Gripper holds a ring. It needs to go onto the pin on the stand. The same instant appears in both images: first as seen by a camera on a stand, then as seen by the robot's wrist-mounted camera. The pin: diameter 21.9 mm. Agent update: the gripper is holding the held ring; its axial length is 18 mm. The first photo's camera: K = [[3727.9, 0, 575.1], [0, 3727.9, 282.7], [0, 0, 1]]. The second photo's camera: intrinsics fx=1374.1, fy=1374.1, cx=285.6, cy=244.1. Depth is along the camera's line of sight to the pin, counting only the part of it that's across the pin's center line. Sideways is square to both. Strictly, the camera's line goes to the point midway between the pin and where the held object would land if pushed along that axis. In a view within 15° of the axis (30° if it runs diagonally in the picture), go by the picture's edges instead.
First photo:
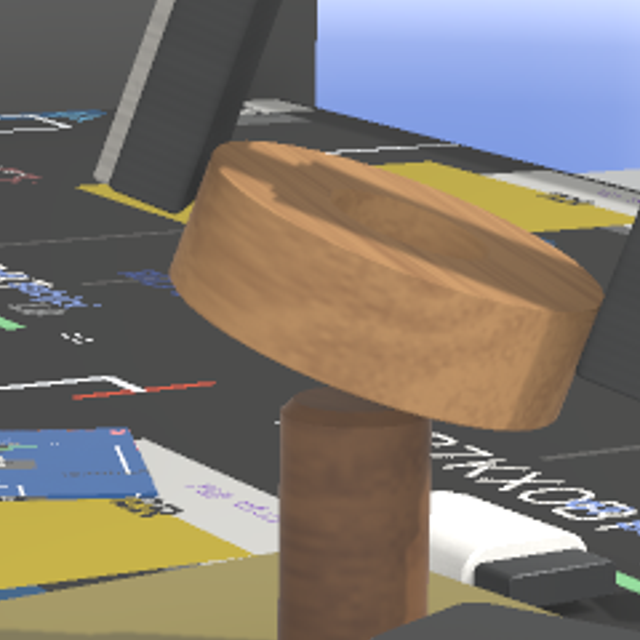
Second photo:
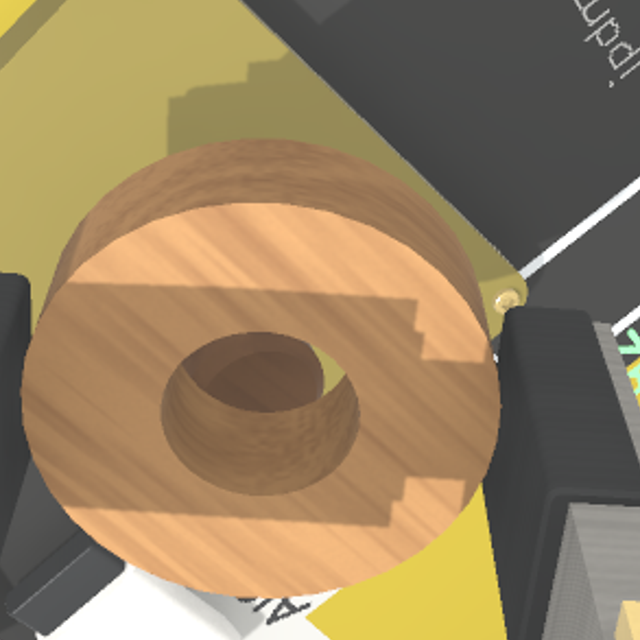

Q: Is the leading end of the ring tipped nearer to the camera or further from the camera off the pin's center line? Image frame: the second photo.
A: Further
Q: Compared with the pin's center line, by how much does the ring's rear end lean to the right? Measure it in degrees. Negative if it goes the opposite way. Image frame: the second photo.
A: -17
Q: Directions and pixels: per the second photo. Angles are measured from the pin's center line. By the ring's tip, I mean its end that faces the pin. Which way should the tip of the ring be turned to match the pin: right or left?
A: Left
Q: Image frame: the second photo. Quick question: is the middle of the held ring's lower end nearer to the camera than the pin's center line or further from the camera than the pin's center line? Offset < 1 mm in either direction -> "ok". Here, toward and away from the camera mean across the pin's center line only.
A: Nearer
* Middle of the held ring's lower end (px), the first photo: (365, 341)
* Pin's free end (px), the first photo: (356, 398)
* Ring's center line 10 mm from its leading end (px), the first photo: (390, 275)
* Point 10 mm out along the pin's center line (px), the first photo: (357, 330)
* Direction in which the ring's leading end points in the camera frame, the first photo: [-0.36, 0.91, 0.21]
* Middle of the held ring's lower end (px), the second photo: (265, 337)
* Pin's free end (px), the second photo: (258, 403)
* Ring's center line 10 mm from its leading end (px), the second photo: (262, 380)
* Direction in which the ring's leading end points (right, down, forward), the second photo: [0.02, -0.47, 0.88]
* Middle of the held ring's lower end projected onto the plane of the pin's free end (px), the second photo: (237, 289)
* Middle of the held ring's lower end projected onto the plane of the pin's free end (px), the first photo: (363, 430)
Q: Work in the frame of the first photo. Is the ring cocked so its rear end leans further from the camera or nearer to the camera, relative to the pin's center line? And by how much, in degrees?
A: 4° nearer
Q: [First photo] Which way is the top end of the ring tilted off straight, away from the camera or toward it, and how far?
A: Toward the camera, 4 degrees
